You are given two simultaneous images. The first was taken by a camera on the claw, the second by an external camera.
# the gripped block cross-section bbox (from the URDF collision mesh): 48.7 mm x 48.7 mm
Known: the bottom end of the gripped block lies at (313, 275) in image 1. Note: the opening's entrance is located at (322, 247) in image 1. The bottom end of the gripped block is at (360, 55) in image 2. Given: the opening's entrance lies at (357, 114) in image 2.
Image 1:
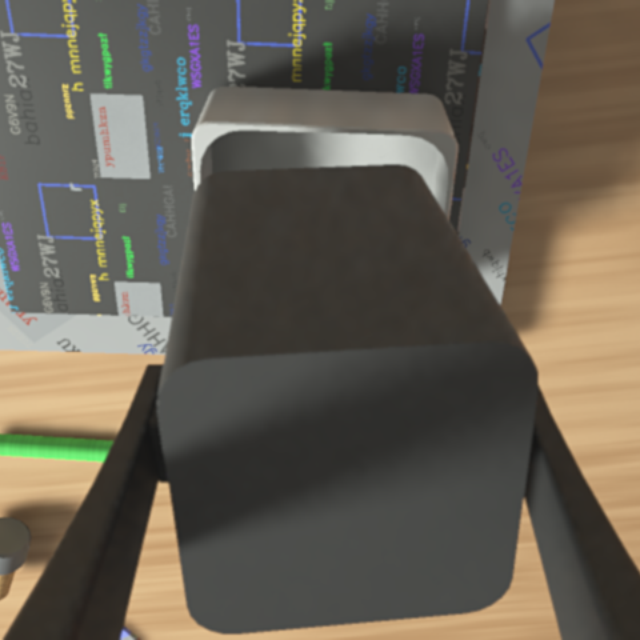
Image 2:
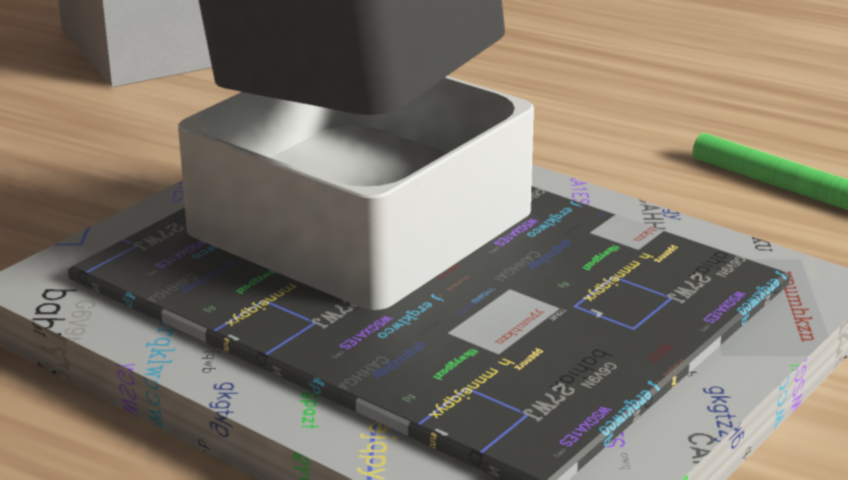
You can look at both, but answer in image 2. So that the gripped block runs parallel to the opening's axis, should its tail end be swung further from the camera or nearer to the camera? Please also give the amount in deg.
0.4° nearer
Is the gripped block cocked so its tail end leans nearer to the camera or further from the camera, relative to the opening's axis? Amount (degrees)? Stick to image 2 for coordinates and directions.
0.4° further
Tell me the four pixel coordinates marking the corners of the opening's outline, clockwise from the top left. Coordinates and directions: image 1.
(197, 127), (453, 137), (427, 347), (209, 341)
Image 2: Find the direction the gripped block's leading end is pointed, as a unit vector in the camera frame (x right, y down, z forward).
[0.12, 0.87, 0.48]
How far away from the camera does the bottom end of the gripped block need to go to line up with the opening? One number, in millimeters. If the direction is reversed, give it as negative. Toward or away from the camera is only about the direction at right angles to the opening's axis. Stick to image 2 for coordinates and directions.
+1.4
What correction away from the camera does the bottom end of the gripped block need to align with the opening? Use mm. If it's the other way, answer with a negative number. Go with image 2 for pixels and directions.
+1.4
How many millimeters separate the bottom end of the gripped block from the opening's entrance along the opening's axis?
14.3 mm
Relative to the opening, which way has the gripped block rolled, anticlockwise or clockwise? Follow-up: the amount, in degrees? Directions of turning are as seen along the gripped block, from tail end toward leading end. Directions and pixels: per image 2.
2.8° anticlockwise
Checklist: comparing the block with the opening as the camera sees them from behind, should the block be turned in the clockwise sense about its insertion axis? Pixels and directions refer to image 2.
Yes
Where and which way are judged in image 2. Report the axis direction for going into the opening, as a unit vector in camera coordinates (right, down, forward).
[0.00, 0.87, 0.49]
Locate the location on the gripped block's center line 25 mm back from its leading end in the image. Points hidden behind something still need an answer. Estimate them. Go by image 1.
(323, 332)
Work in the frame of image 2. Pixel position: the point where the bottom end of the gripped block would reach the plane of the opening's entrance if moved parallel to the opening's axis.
(362, 116)
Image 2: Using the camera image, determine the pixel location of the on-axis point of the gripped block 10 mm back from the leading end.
(354, 11)
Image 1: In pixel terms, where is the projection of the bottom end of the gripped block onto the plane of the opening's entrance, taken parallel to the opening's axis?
(315, 245)
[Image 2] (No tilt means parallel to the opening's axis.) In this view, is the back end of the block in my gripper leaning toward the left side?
Yes
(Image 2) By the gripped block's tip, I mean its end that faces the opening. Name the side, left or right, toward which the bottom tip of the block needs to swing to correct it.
left
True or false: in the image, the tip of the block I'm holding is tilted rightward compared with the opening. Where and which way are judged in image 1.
False
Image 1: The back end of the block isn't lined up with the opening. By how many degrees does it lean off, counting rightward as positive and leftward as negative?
+5.2°
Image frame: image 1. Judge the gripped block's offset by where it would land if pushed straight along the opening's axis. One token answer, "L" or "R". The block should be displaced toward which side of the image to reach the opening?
R
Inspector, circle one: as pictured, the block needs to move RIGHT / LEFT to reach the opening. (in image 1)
Right
